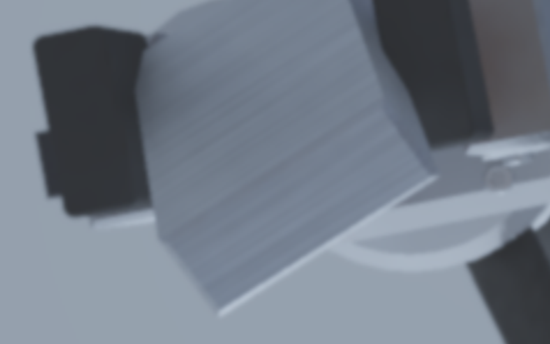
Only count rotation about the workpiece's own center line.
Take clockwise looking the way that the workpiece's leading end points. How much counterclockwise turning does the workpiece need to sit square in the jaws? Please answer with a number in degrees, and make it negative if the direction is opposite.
18.4
